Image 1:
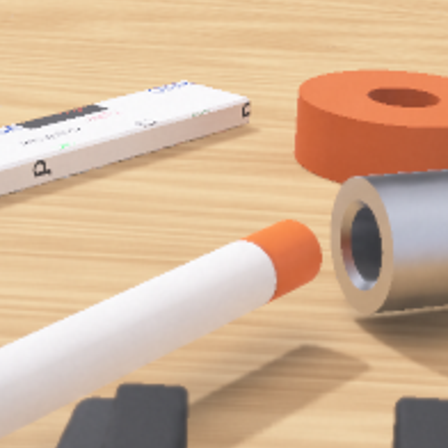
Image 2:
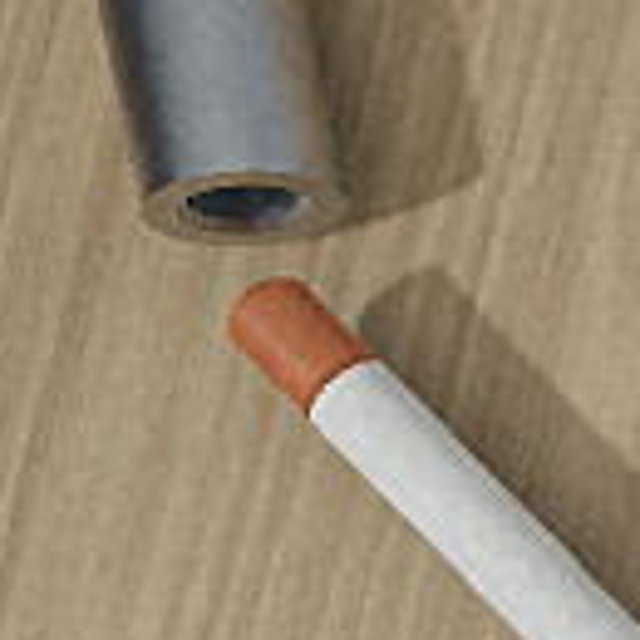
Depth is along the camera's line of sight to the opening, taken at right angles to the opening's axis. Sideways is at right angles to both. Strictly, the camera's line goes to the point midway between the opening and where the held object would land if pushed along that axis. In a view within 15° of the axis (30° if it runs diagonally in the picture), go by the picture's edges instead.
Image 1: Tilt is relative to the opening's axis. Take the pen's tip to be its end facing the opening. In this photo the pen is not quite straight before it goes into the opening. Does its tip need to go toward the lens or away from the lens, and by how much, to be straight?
Toward the lens, 31°
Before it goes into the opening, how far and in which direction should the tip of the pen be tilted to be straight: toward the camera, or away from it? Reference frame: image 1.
31° toward the camera
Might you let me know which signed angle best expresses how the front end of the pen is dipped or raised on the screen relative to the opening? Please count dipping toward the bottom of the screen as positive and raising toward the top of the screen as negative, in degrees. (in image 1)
-12°
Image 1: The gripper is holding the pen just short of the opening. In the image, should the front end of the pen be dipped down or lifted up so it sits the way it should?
down
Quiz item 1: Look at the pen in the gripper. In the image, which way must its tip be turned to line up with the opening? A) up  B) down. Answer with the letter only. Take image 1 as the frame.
B
